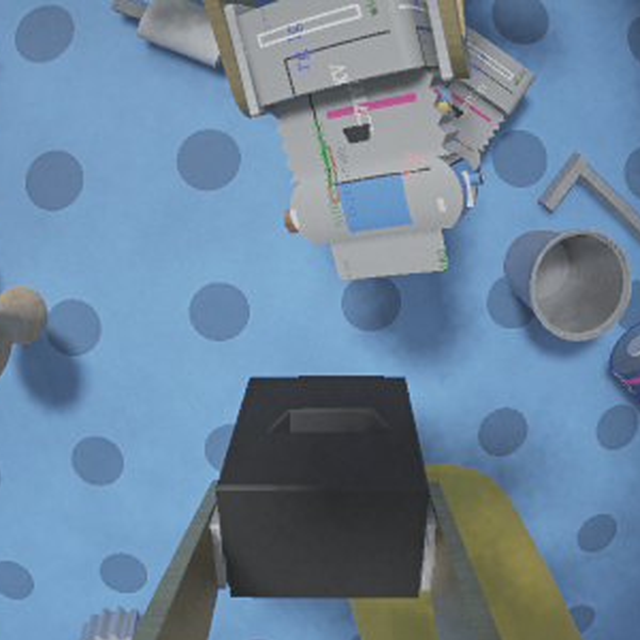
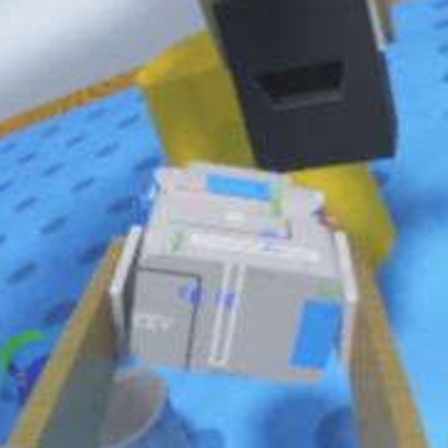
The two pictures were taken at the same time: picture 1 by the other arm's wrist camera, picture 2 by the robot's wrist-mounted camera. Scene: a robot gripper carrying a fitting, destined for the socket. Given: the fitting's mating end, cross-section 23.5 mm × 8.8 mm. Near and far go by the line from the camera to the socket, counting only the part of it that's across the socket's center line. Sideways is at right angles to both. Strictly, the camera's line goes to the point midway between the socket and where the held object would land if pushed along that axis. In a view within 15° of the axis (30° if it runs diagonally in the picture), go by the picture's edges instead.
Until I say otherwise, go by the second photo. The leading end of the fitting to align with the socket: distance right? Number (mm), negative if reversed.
3
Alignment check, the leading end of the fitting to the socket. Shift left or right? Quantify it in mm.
3 mm right
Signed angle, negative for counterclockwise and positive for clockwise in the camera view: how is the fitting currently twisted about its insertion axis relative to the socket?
24°
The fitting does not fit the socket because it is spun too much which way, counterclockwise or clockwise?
clockwise
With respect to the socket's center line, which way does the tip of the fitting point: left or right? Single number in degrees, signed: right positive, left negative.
-11
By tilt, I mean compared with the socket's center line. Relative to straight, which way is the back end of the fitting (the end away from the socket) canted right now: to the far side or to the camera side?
Camera side
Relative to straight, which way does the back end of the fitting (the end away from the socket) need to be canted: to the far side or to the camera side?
Far side
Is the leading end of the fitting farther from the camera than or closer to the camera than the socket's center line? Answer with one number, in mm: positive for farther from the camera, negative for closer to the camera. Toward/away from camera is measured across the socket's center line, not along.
19
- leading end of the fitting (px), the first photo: [399, 269]
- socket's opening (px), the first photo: [330, 420]
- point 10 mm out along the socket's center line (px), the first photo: [329, 375]
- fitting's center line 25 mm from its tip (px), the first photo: [372, 151]
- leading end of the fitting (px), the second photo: [235, 184]
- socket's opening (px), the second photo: [301, 85]
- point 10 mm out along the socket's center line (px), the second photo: [295, 97]
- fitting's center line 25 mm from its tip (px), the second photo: [235, 232]
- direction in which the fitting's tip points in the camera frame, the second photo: [-0.02, -0.49, 0.87]
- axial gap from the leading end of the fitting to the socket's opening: 29 mm
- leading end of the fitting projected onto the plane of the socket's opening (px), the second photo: [260, 138]
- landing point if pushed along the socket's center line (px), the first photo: [394, 394]
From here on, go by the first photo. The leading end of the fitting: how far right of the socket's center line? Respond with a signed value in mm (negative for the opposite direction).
14
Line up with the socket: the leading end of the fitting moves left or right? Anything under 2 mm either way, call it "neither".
left
